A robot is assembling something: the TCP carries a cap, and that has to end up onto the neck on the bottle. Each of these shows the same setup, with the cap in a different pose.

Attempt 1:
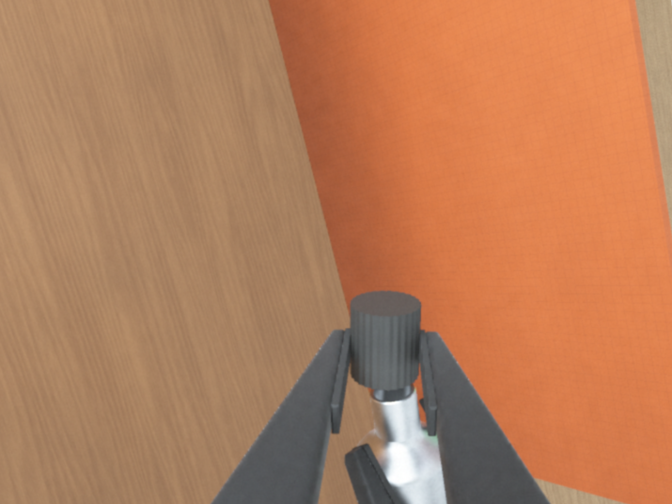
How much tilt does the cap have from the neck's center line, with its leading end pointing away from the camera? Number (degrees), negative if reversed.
1

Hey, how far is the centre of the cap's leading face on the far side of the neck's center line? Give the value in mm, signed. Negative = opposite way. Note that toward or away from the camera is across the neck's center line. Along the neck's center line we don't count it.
2.5
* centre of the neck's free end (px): [392, 390]
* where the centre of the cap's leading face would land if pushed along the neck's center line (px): [386, 386]

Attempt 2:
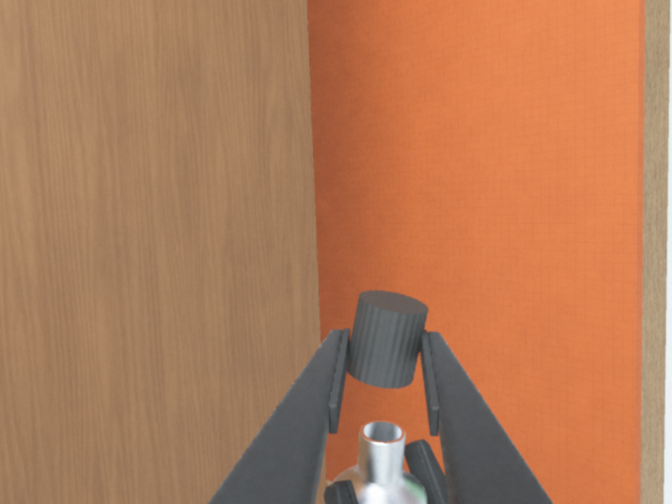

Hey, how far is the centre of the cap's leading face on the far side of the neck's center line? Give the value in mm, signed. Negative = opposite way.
2.2
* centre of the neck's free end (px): [382, 431]
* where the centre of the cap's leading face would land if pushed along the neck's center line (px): [375, 426]

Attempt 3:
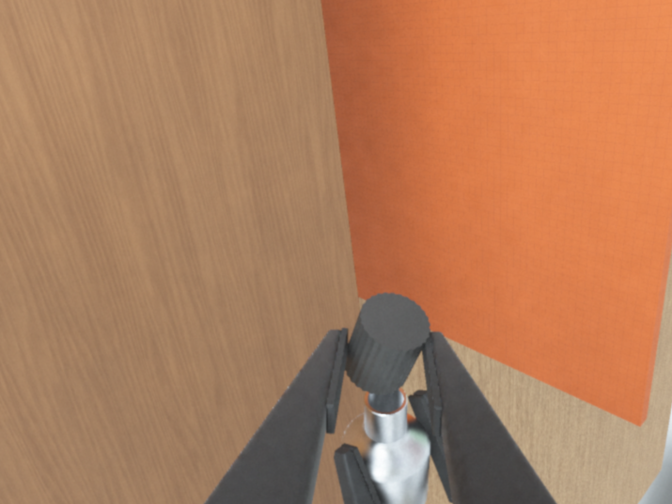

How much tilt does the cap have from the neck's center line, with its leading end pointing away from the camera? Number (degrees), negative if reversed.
12

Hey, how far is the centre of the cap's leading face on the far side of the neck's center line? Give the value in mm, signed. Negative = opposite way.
1.0
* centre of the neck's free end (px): [385, 398]
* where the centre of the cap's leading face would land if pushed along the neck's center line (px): [376, 395]

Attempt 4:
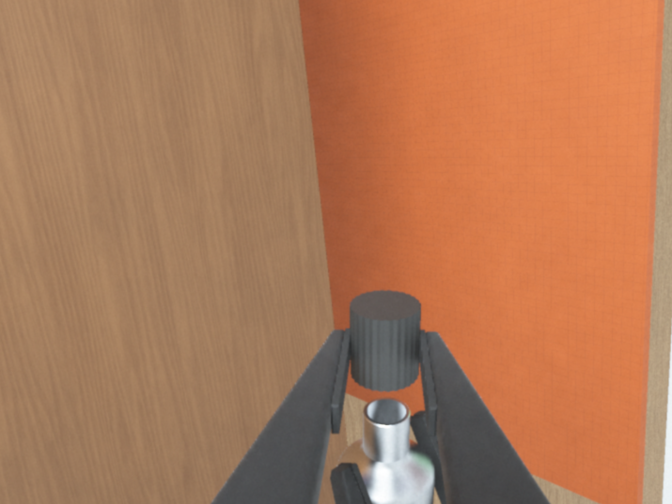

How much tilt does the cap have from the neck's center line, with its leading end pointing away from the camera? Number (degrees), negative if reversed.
-1

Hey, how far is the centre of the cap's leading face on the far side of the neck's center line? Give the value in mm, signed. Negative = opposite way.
6.3
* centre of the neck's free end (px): [386, 410]
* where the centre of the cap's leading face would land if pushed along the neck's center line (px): [384, 395]

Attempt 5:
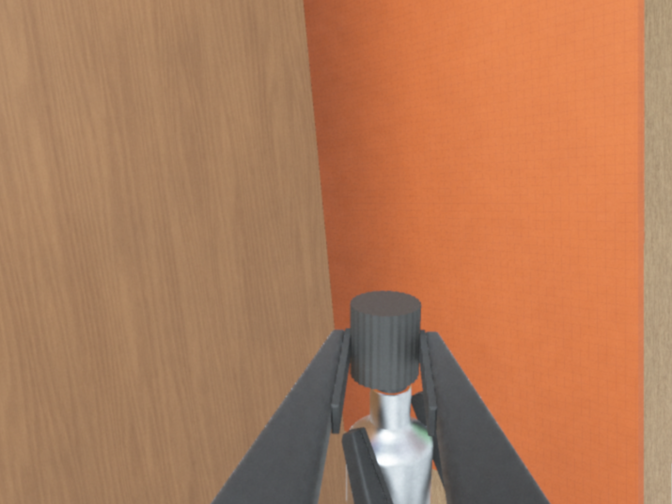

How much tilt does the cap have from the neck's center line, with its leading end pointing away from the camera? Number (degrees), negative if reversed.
0

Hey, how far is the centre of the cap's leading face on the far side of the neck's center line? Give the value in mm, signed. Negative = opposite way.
-15.0
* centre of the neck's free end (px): [390, 384]
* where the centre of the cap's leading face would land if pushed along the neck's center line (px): [383, 413]

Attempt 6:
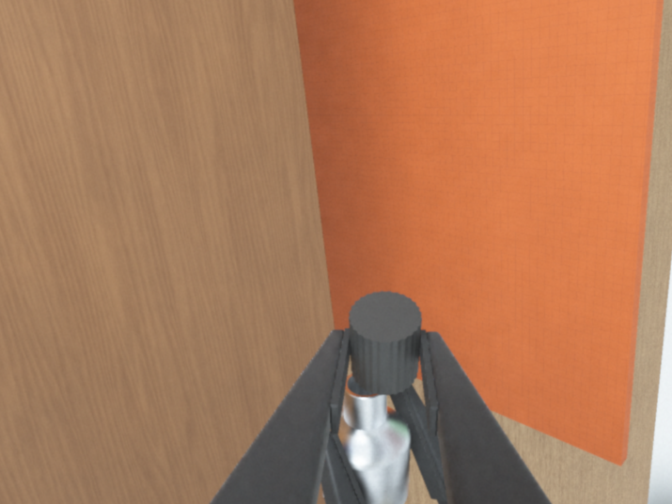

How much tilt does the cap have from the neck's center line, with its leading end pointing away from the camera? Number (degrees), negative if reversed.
12

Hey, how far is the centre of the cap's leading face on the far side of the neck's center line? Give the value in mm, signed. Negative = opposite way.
-1.9
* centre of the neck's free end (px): [365, 383]
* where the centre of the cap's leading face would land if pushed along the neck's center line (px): [384, 388]

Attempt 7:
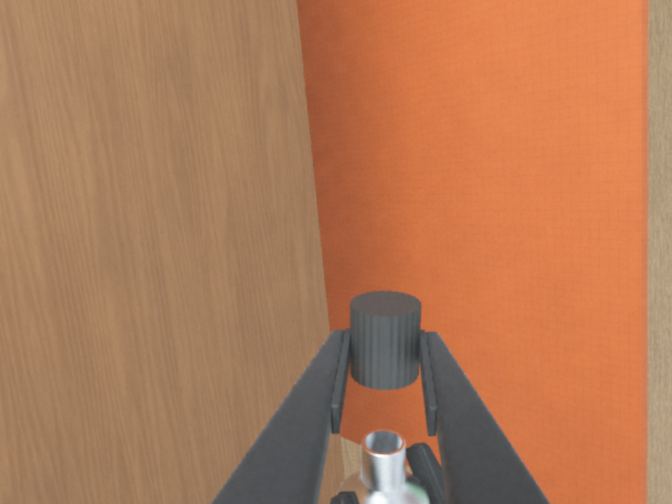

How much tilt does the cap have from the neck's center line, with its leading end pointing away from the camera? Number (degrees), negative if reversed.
0

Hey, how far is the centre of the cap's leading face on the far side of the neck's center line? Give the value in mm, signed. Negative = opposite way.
0.0
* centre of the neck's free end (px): [383, 441]
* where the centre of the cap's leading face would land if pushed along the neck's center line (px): [383, 441]

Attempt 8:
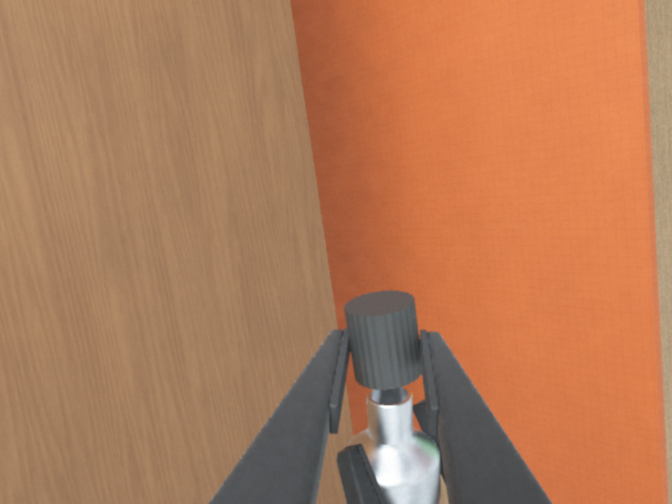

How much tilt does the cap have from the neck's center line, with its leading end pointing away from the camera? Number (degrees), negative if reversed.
-1

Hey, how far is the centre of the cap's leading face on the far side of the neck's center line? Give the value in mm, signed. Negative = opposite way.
0.1
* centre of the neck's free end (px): [389, 394]
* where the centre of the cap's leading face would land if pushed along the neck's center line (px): [389, 393]
